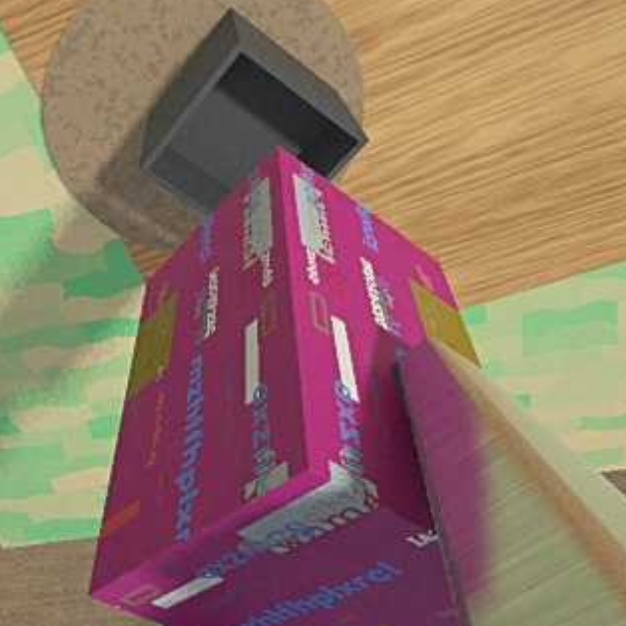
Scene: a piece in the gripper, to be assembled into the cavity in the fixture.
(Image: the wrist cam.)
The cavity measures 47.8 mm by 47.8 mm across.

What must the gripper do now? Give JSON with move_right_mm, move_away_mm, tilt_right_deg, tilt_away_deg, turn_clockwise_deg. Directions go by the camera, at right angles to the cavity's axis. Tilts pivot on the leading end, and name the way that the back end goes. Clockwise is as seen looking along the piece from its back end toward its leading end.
{"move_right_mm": -2.3, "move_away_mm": 1.0, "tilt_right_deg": 6, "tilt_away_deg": -6, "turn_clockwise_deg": 0}
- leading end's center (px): [287, 269]
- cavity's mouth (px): [252, 155]
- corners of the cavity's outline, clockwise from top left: [241, 51], [359, 141], [261, 244], [147, 169]
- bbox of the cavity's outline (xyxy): [147, 51, 359, 244]
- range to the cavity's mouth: 19.3 cm
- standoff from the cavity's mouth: 0.0651 m
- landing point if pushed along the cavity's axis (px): [258, 151]
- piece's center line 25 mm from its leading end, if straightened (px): [306, 347]
